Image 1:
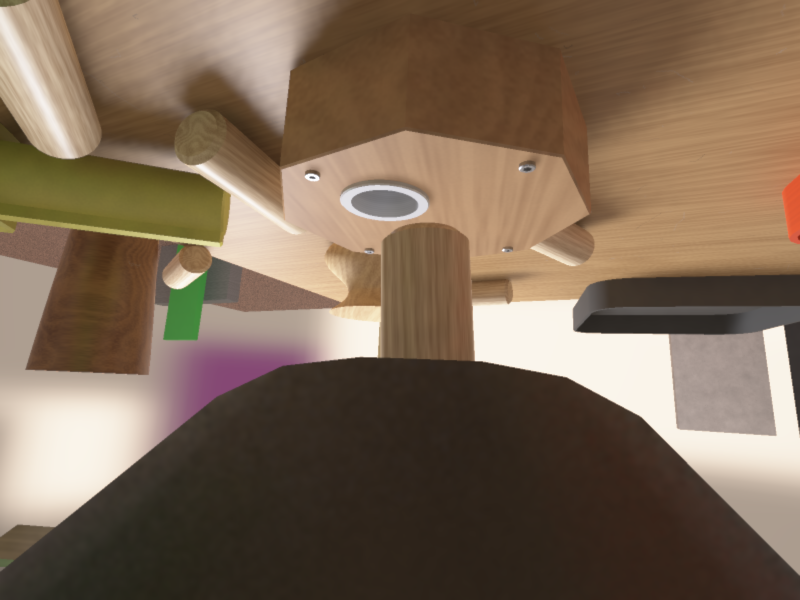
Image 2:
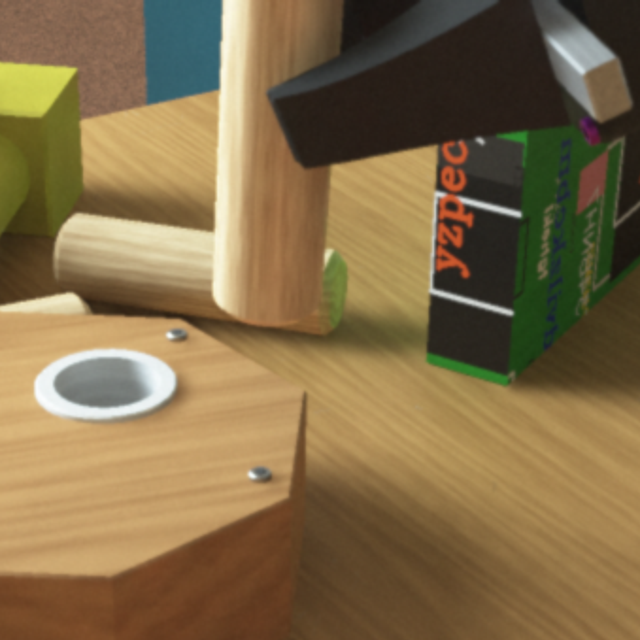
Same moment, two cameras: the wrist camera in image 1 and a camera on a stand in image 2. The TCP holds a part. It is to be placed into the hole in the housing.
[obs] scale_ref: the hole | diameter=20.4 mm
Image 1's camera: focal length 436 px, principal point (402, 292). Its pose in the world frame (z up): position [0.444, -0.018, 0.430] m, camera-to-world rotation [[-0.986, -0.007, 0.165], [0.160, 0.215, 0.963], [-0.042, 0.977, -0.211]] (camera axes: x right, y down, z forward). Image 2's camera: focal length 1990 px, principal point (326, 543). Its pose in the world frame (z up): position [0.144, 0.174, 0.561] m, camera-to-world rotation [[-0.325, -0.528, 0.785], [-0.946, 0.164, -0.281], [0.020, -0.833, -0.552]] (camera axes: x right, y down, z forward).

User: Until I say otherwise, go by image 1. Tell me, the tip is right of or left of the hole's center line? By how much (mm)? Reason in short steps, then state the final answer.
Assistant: Tip at (424, 236), hole at (384, 204)
Gap along the axis ≈ 19.9 mm
Pushed straight in, it lands at (427, 156)
Its miss has a component of 39.7 px right
Scale that way ≈ 3.73 px/mm
Offset = 39.7 / 3.73 = 10.6 mm
Answer: right, 10.6 mm

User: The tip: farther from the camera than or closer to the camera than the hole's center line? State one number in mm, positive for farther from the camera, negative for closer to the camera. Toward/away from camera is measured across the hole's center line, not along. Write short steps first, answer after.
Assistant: Image 1: tip at (424, 236), hole at (384, 204)
Image 2: tip at (267, 304), hole at (106, 381)
Let g be the gap along the axis, d the offset away from image 1's camera, and s the offset to the right in image 1
s ≈ 10.7 mm
In image 1 it looks 6.4 mm out along the axis: 0.92 g + 0.4 d - 0.02 s = 6.4
In image 2 it looks 29.7 mm across the axis (right is positive): -1.0 d + 0.04 s = 29.7
Solving: g = 19.9 mm, d = -29.3 mm
Answer: -29.3
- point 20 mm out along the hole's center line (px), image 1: (381, 268)
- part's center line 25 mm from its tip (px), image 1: (427, 347)
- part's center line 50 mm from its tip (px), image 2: (281, 43)
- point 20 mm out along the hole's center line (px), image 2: (102, 286)
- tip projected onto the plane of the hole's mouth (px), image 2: (266, 400)
